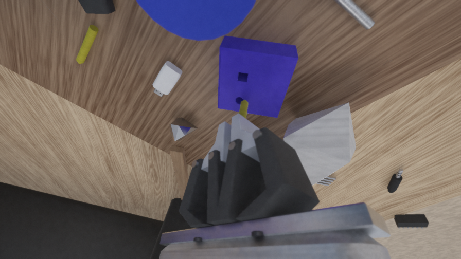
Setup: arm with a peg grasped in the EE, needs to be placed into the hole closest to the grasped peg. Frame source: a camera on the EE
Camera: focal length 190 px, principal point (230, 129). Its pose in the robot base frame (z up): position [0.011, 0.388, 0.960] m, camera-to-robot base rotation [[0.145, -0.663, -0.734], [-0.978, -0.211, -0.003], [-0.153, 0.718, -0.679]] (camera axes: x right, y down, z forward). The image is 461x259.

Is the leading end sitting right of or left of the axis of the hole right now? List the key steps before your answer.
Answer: Leading end at (245, 100), hole at (239, 100)
Gap along the axis ≈ 0.1 mm
Pushed straight in, it lands at (245, 100)
Its miss has a component of 5.4 px right
Scale that way ≈ 1.38 px/mm
Offset = 5.4 / 1.38 = 3.9 mm
Answer: Right
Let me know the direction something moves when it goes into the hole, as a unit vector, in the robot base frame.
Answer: [0.00, 0.00, -1.00]
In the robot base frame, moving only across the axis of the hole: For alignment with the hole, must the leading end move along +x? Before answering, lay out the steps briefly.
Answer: Move right ≈ -3.9 mm, along [0.05, -1.00, 0.00]
Move farther from the camera ≈ 1.2 mm, along [-1.00, -0.05, 0.00]
x: -3.9 × 0.05 + 1.2 × -1.0 = -1.4 mm
Answer: No
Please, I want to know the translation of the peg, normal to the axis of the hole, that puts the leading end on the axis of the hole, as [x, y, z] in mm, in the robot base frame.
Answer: [-1.4, 3.9, 0.0]
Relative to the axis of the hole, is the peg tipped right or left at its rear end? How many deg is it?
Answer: 0°
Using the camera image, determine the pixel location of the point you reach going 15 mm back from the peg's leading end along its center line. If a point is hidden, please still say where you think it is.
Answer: (242, 114)
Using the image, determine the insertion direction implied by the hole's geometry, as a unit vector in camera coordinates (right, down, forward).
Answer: [0.15, -0.72, 0.68]
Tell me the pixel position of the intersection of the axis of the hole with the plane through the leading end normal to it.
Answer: (239, 100)
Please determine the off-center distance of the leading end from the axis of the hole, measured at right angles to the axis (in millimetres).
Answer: 4.1 mm
